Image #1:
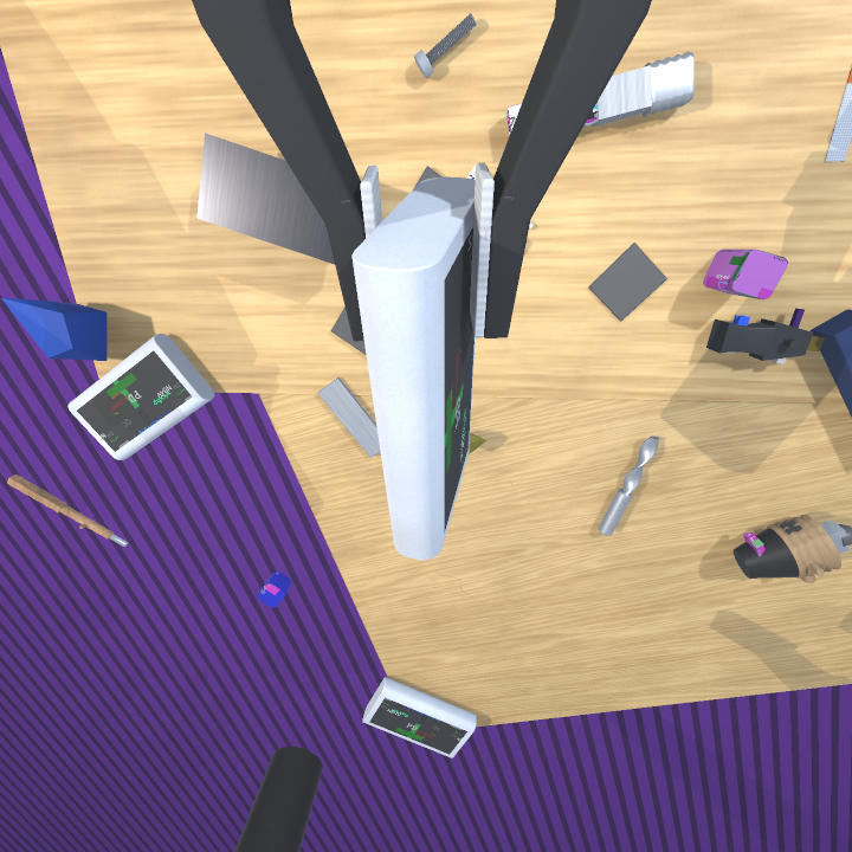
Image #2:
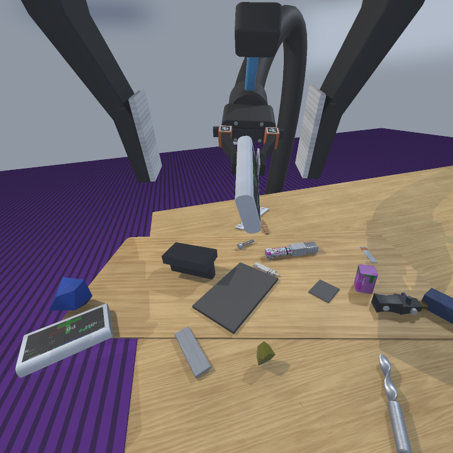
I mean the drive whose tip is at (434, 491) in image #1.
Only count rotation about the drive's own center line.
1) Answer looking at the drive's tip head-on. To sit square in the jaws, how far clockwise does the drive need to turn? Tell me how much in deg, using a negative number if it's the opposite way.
+16
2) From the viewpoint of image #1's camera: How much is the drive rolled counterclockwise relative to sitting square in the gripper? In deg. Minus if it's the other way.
-16
